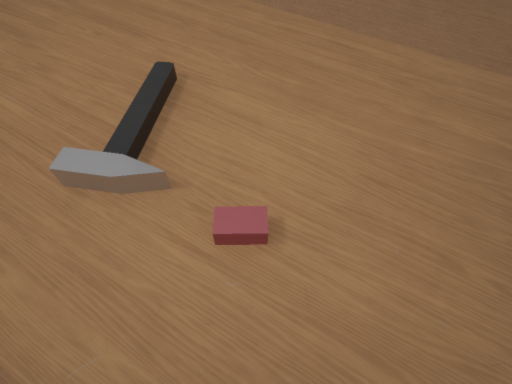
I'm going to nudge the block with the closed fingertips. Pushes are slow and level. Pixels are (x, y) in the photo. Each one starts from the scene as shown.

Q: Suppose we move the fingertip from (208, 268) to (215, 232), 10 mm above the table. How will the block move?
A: It slides, and turns clockwise by about 20° (seen from above).

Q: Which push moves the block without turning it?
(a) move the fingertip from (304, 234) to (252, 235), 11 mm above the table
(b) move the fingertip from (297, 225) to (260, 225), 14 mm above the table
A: (b)

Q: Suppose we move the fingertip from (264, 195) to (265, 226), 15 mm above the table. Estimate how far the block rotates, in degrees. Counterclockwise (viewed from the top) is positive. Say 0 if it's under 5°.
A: -34

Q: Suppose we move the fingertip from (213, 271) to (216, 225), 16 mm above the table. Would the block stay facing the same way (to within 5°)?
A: No

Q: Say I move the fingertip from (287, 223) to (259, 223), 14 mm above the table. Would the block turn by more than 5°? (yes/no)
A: no

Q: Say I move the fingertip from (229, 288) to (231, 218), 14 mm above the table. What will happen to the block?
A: It slides, and turns clockwise by about 40° (seen from above).
